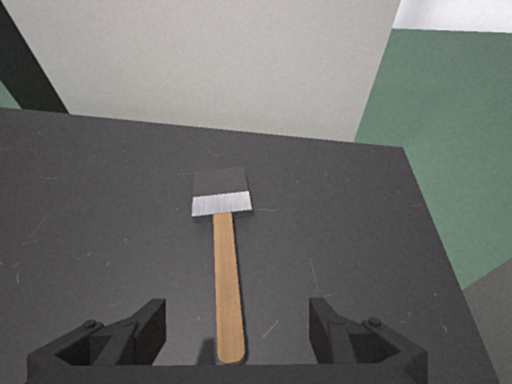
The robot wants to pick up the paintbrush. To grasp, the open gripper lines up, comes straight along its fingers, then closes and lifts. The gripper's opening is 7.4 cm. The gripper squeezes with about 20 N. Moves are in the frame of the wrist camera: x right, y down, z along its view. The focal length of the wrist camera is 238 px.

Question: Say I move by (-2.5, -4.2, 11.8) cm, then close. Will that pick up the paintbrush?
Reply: Yes.

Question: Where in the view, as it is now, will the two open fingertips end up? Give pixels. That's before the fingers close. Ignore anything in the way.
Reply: (185, 216) and (258, 215)

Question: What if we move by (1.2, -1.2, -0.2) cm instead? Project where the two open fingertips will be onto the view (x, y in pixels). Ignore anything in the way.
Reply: (187, 298) and (333, 297)

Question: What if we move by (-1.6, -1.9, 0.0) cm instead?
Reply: (135, 283) and (278, 282)

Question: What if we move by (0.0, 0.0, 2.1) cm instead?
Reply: (179, 301) and (301, 300)

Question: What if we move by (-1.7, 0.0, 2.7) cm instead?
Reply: (156, 297) and (273, 296)
